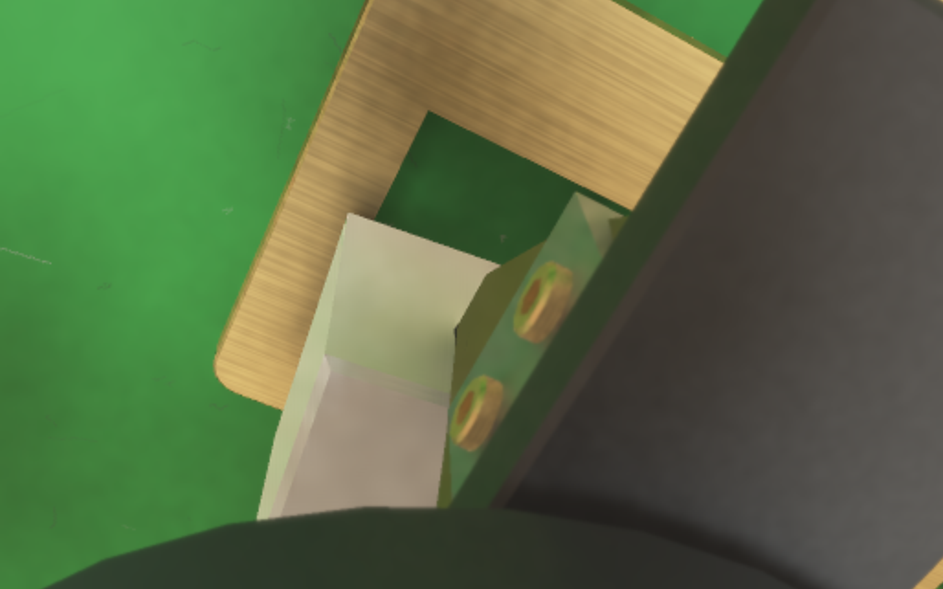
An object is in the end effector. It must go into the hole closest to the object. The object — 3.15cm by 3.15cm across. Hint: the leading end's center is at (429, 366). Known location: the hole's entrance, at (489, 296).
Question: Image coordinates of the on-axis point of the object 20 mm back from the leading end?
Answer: (431, 449)
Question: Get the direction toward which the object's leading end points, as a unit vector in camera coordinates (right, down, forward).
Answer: [0.00, -0.56, 0.83]
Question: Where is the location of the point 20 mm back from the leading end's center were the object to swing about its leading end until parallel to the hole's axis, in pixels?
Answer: (434, 464)
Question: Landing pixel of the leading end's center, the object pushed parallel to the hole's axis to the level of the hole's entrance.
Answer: (428, 338)
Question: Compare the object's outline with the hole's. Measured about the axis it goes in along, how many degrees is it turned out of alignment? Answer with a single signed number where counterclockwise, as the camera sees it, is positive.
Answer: +7 degrees
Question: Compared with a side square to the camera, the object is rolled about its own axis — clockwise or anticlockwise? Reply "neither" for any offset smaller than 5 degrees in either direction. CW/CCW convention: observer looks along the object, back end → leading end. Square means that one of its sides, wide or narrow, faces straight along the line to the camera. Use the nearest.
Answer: Clockwise
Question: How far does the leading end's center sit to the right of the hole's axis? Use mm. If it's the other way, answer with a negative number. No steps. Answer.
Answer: -8.4
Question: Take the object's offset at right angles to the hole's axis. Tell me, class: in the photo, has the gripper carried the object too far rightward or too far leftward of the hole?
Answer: It has carried it too far leftward.
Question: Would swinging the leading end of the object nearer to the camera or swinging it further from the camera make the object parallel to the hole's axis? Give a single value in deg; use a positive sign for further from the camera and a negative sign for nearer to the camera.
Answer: -6
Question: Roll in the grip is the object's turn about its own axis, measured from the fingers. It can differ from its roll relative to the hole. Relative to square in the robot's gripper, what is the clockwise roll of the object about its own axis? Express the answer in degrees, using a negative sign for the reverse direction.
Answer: -7
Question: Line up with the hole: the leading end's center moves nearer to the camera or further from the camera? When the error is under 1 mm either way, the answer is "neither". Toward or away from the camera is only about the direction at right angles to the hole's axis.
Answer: Nearer
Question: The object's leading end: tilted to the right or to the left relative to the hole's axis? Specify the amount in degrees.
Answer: 0 degrees
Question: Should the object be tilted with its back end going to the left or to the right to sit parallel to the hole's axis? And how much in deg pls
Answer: 0 degrees
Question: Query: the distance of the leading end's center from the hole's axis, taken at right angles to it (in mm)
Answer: 9.9
